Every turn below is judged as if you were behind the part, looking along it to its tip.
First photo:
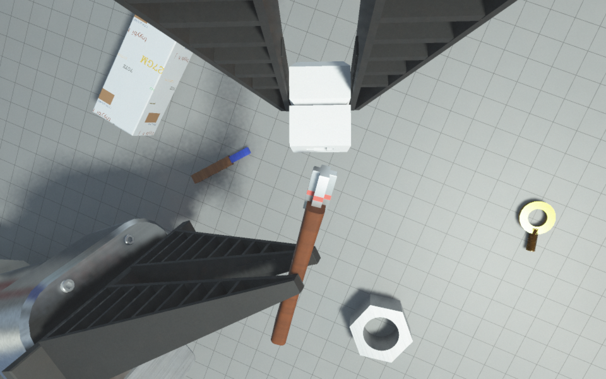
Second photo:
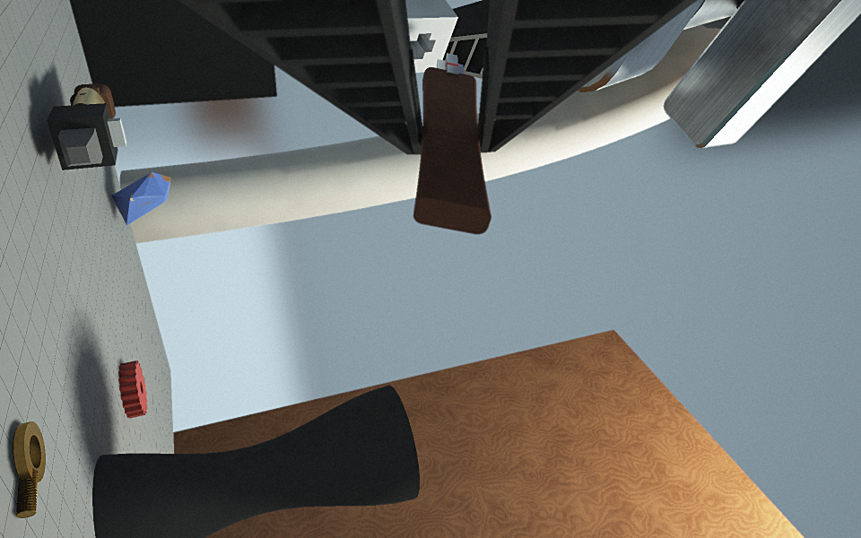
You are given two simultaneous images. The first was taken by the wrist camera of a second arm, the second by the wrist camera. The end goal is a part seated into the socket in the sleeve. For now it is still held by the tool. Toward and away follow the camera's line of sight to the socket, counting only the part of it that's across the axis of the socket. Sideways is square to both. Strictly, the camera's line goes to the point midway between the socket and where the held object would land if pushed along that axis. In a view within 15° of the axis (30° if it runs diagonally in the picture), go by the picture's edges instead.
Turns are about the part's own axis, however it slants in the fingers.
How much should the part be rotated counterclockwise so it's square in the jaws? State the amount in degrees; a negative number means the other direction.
14.8
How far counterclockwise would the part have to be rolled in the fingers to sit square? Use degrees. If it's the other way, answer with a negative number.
14.8
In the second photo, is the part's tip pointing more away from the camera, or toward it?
away
